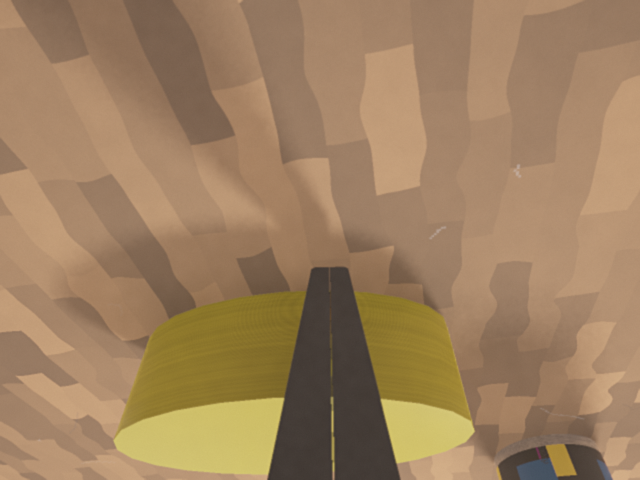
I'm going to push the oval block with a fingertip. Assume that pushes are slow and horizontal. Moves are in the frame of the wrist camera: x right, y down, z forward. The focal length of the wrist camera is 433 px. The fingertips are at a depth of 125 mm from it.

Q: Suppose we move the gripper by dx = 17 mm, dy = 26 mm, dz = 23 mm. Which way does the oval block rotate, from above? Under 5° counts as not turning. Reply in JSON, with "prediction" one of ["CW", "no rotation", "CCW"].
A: {"prediction": "CW"}

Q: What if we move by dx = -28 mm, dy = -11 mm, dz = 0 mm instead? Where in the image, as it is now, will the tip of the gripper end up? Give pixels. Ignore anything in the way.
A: (234, 236)

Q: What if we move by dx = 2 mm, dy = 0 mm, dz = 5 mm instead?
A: (336, 272)
